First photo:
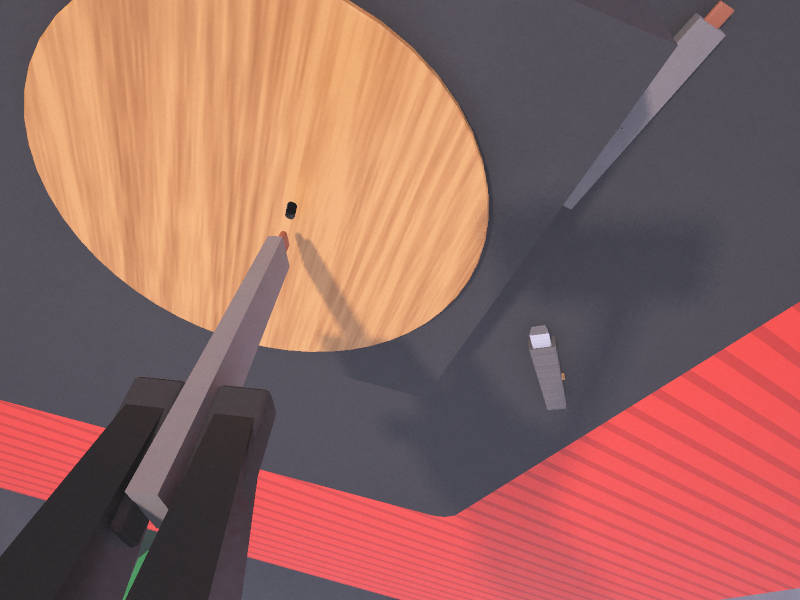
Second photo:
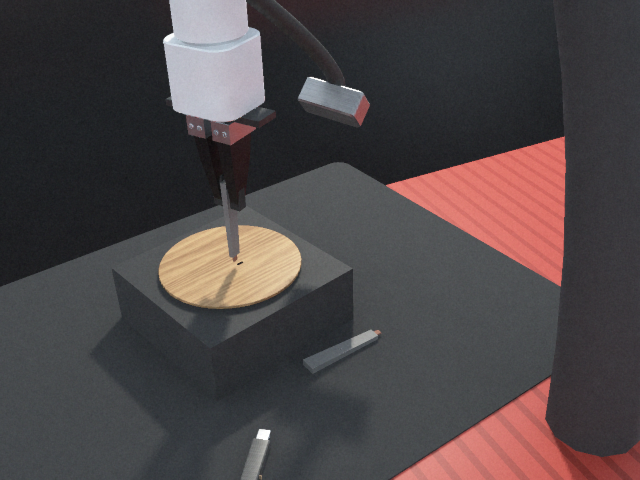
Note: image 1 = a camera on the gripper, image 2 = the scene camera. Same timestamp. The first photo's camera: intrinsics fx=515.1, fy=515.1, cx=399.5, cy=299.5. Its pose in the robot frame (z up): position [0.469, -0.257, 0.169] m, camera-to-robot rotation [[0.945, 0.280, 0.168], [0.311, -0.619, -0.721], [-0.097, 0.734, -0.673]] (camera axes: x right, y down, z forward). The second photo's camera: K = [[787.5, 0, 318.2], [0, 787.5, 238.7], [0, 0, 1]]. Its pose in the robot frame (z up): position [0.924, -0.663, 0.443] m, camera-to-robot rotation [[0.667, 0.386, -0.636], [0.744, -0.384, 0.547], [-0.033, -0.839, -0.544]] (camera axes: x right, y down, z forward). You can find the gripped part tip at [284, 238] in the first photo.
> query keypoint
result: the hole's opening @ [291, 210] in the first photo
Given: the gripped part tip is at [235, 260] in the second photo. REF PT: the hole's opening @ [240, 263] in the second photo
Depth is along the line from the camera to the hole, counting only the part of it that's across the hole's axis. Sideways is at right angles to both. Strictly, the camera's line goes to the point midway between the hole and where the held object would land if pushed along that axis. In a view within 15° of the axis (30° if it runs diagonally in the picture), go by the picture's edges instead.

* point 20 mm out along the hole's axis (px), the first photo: [271, 261]
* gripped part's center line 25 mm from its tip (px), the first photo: [254, 303]
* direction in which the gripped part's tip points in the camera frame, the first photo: [0.12, -0.69, 0.71]
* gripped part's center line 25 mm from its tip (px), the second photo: [232, 234]
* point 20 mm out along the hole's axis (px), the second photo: [238, 243]
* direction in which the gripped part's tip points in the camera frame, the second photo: [0.03, 0.87, 0.49]
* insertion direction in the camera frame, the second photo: [0.03, 0.84, 0.54]
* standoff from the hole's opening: 5.9 mm
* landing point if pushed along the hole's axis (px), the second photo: [235, 266]
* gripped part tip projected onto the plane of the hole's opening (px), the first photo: [290, 225]
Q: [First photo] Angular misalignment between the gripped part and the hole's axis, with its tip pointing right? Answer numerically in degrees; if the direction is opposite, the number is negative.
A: 2.8
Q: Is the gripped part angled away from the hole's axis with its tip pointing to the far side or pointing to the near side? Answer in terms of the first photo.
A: far side
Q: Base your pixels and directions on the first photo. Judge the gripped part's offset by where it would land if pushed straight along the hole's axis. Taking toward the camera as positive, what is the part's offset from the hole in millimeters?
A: -5.0 mm
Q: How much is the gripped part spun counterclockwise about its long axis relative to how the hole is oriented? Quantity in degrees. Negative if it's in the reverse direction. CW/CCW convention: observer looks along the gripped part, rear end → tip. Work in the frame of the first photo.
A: 20.4
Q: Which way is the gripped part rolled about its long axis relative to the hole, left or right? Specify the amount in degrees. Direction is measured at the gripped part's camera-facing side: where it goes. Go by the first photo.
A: 20.4° left
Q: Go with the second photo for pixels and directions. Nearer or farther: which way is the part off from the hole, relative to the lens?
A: Nearer
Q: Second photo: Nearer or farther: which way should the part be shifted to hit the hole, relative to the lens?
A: Farther
